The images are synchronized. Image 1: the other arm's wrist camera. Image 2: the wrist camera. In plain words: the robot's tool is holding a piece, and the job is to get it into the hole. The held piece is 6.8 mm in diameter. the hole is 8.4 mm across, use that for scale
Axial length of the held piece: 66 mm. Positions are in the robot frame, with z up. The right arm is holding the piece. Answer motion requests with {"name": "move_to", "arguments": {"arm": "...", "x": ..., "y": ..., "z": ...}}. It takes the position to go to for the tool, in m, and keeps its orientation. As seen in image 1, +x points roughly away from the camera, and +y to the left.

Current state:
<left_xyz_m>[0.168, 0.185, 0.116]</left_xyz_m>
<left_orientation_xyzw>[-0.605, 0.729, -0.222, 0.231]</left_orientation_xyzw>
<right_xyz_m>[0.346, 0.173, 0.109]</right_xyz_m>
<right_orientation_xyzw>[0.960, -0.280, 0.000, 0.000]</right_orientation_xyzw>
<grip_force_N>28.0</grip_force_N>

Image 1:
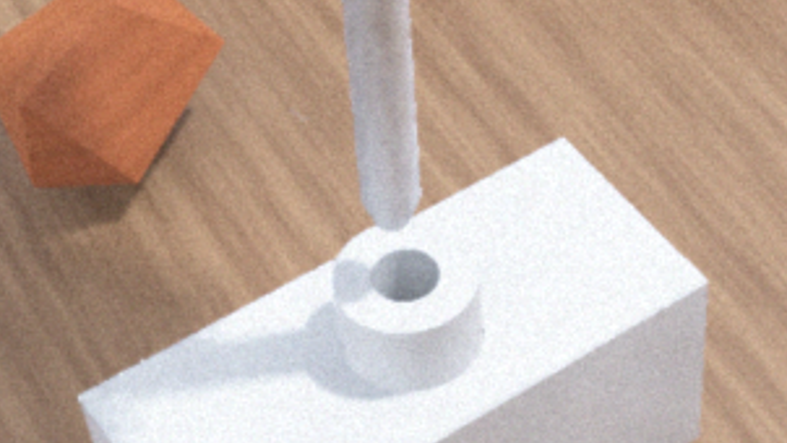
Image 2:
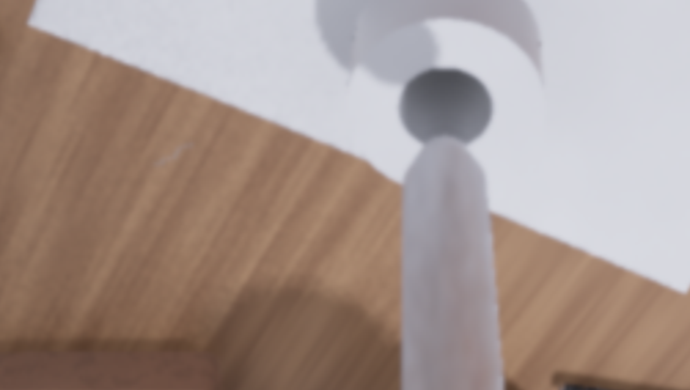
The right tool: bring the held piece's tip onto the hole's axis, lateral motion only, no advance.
{"name": "move_to", "arguments": {"arm": "right", "x": 0.346, "y": 0.172, "z": 0.109}}
